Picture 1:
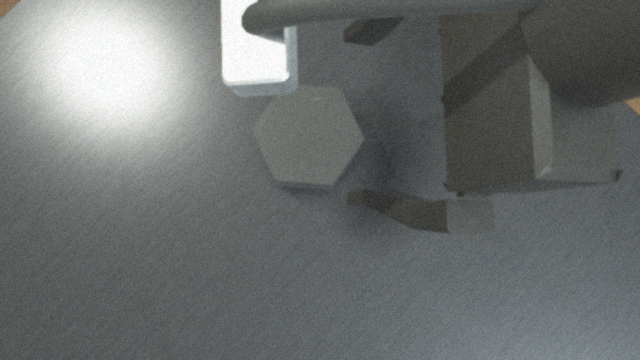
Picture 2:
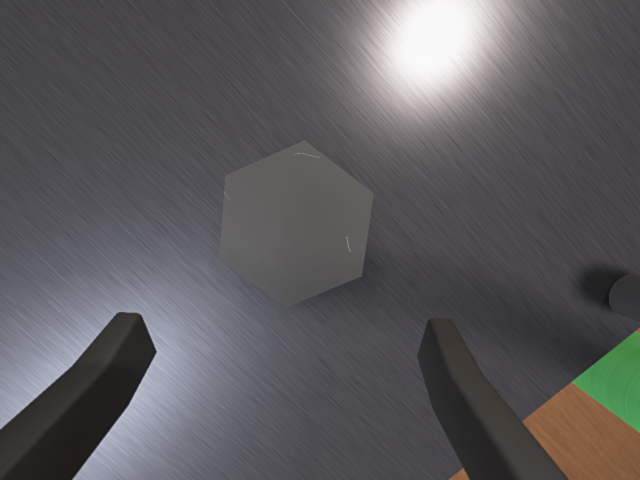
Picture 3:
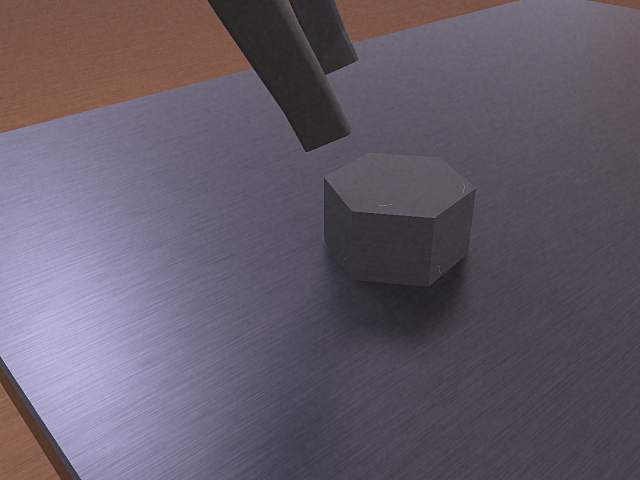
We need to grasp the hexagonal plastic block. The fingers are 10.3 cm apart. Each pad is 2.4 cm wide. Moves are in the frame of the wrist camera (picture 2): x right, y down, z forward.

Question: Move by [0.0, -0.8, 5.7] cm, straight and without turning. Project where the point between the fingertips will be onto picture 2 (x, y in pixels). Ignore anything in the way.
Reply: [296, 290]

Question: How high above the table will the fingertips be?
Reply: 3.7 cm

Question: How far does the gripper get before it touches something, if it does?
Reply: All the way
